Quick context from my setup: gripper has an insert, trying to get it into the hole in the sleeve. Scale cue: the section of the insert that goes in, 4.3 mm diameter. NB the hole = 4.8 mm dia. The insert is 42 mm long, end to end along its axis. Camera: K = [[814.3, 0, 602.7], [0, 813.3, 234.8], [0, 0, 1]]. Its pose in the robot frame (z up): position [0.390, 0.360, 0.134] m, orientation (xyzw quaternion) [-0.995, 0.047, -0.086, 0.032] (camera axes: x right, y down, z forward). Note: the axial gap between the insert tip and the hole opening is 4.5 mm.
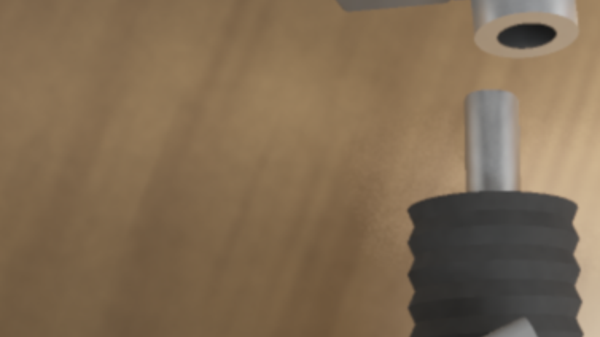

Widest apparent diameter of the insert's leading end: 54 px
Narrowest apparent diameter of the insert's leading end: 19 px
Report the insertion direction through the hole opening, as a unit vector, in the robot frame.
[0.00, 0.99, -0.13]
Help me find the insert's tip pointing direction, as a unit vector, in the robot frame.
[0.07, 0.99, -0.12]
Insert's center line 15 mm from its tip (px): (495, 287)
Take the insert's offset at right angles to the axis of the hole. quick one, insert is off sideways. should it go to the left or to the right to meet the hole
to the right
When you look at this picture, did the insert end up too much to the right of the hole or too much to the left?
left
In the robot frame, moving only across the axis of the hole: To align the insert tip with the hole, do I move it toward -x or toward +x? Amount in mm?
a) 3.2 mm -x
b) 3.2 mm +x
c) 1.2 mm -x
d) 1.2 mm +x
b
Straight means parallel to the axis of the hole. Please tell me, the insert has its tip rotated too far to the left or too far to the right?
Too far to the right.
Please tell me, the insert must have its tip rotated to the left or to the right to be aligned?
To the left.
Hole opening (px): (527, 36)
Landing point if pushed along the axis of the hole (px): (485, 45)
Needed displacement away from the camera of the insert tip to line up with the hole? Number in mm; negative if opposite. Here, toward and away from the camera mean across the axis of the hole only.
-1.0
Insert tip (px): (491, 98)
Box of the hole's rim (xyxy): [496, 22, 556, 48]
